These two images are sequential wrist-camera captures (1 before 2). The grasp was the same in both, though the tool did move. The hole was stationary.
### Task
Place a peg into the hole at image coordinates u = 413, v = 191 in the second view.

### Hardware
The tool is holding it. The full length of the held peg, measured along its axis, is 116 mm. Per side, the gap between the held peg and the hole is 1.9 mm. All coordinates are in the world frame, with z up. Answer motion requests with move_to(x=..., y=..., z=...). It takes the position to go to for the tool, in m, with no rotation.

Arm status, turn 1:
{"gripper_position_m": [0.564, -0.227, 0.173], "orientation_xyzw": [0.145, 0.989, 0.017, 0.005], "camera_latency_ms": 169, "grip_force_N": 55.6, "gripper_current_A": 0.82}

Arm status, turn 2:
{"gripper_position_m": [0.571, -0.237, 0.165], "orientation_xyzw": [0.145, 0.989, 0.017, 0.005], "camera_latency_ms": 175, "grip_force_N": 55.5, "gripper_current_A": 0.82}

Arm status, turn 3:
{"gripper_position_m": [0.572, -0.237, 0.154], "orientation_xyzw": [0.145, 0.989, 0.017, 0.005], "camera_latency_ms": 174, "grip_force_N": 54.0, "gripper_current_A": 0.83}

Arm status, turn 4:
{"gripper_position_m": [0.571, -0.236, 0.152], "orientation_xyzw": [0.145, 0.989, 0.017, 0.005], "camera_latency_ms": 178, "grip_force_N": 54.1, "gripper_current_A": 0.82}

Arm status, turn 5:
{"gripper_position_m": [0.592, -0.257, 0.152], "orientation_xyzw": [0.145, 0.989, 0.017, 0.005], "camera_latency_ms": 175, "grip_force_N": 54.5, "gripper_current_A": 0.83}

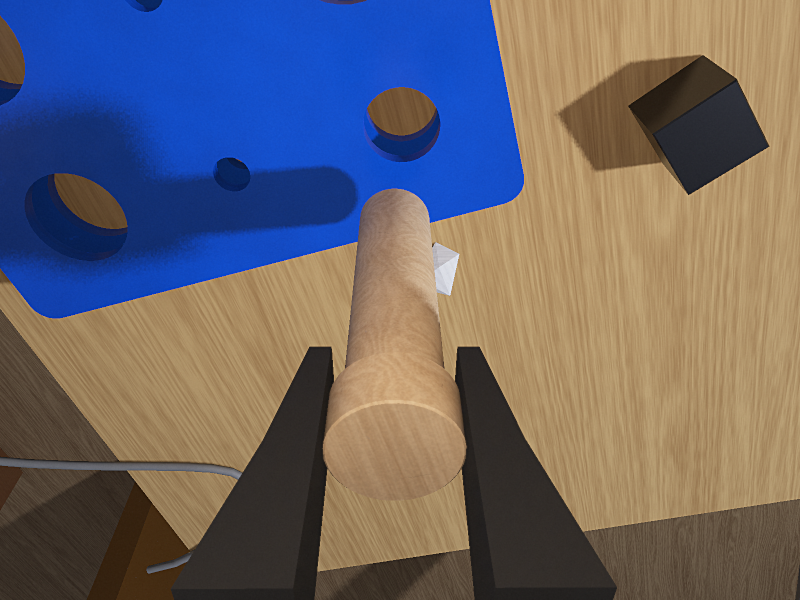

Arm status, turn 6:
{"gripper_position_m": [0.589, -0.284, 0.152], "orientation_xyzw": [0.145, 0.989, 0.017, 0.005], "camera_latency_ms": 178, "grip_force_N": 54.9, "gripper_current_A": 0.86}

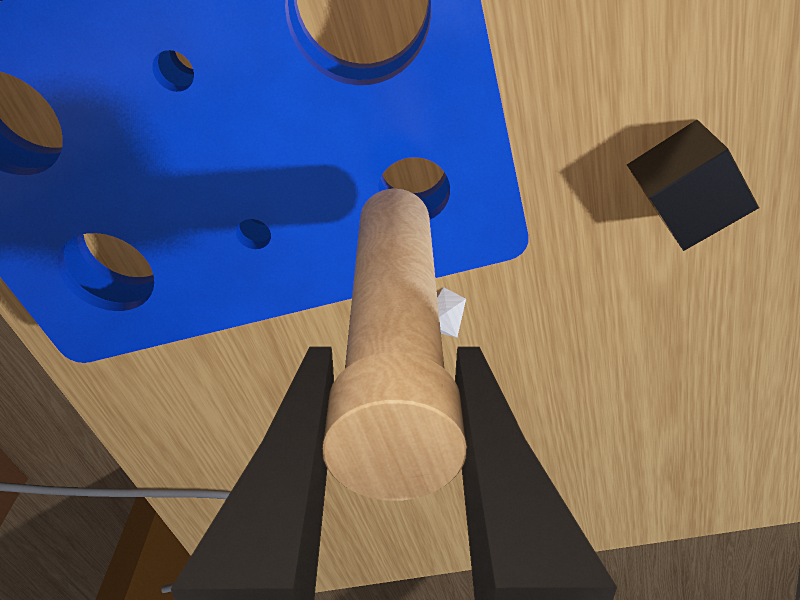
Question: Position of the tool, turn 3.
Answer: [0.572, -0.237, 0.154]
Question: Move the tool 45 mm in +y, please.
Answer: move_to(x=0.589, y=-0.239, z=0.152)
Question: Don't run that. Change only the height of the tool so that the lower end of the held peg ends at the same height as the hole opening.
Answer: move_to(x=0.589, y=-0.284, z=0.127)
